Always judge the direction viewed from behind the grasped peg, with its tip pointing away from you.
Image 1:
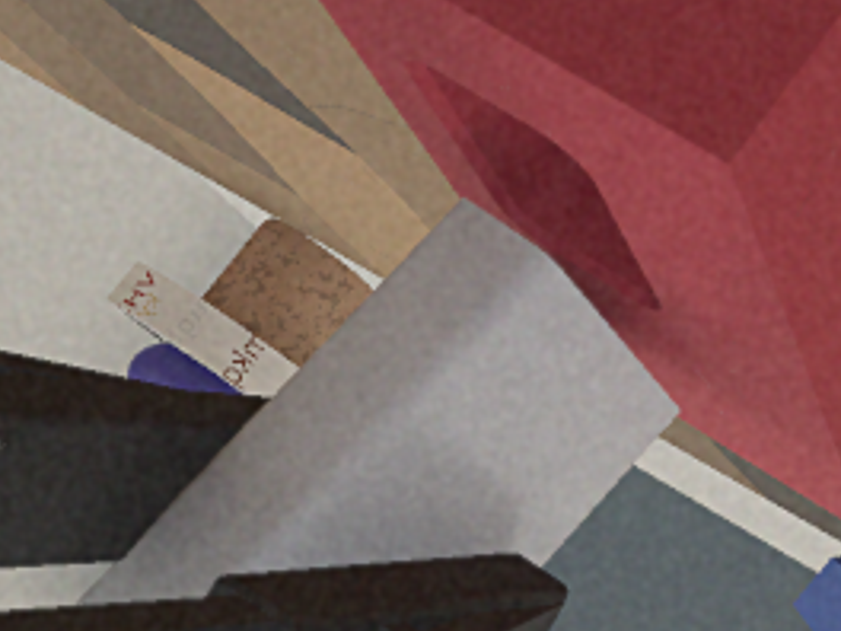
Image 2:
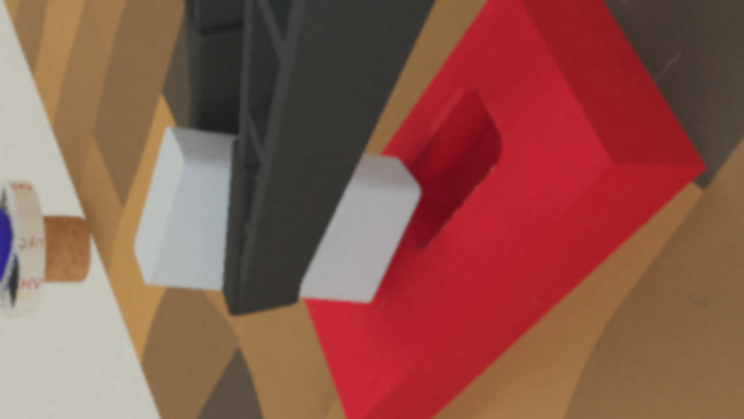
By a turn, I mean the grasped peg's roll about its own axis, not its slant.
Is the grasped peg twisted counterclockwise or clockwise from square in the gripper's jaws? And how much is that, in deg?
Counterclockwise, 20°
